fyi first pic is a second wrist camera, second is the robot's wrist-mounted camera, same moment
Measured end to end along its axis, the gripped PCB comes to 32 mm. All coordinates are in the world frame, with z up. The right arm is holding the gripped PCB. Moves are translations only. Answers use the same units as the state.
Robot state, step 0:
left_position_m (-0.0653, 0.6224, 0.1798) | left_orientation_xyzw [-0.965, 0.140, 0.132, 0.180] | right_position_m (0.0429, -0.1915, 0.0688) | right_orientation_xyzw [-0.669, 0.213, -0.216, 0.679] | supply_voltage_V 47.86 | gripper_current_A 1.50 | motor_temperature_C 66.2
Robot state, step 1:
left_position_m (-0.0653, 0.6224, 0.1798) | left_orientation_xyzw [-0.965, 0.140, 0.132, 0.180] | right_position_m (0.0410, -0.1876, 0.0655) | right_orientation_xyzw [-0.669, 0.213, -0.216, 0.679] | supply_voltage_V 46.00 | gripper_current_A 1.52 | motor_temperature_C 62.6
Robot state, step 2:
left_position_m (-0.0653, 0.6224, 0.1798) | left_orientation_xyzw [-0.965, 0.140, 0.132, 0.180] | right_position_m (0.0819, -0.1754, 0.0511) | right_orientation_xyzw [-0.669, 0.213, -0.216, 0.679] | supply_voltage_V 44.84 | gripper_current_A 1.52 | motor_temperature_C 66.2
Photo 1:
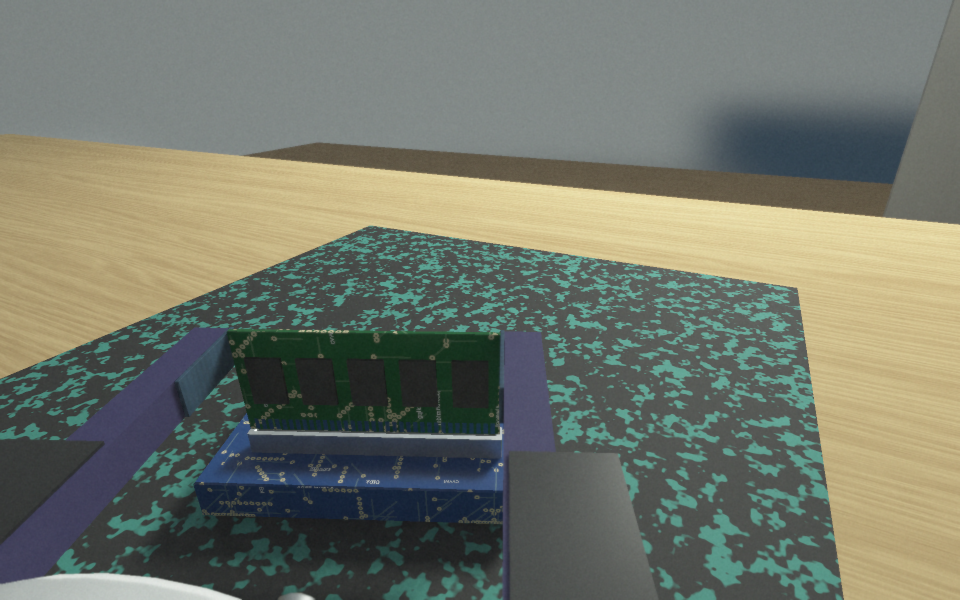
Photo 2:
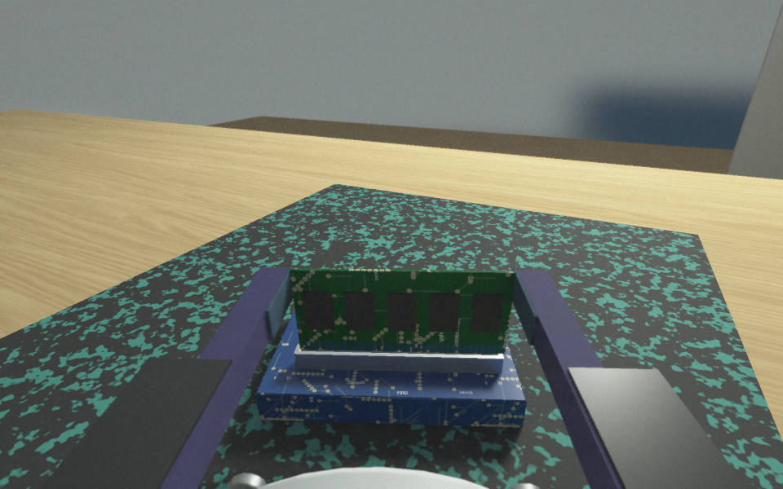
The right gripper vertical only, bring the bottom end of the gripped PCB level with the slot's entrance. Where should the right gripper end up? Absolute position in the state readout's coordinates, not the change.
(0.0819, -0.1754, 0.0467)

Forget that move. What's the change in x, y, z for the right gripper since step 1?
(0.0409, 0.0122, -0.0144)
